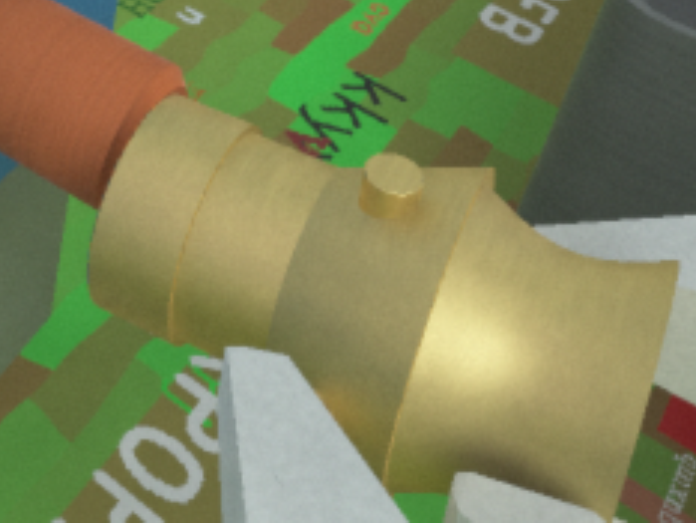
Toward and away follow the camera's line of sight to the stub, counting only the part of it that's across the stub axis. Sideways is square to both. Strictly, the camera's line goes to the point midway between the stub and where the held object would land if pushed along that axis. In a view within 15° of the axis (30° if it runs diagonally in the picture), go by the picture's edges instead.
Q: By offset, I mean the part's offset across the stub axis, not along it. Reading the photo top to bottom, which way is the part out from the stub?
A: Toward the bottom

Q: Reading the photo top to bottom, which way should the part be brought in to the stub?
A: Toward the top

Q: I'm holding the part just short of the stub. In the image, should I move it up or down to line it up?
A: up

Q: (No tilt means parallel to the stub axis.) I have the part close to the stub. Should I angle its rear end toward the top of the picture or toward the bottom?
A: Bottom
